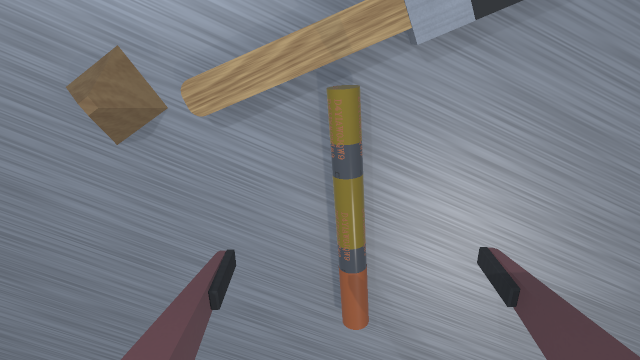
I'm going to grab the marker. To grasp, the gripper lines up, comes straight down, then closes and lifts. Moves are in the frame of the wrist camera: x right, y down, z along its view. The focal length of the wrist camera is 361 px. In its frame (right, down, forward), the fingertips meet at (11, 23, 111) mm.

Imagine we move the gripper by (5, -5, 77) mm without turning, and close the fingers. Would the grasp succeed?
No
